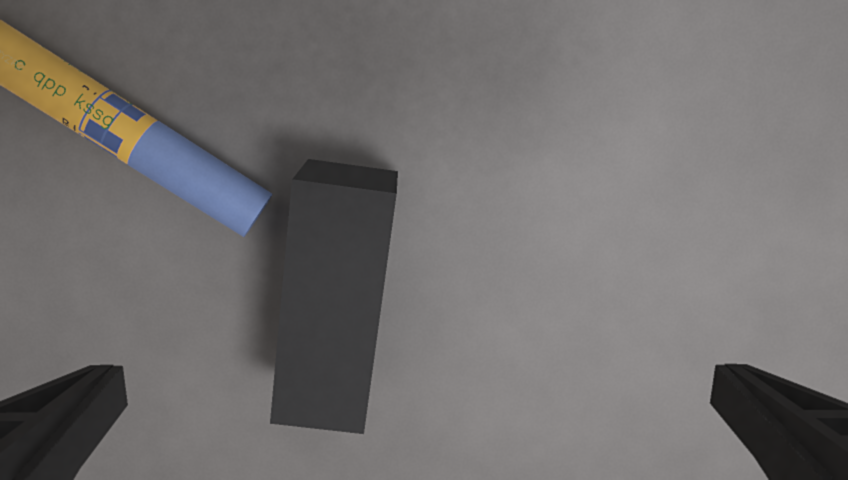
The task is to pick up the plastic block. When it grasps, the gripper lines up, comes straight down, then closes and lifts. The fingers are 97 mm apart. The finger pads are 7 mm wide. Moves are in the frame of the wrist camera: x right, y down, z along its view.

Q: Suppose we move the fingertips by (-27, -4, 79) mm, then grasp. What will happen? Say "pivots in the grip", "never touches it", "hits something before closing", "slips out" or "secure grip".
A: never touches it

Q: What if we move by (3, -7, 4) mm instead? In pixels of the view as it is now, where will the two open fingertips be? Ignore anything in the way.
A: (153, 339) and (717, 339)

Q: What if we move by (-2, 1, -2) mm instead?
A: (111, 393) and (704, 392)

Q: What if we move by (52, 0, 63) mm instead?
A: (435, 332) and (808, 332)

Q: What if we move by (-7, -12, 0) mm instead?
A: (83, 310) and (669, 310)
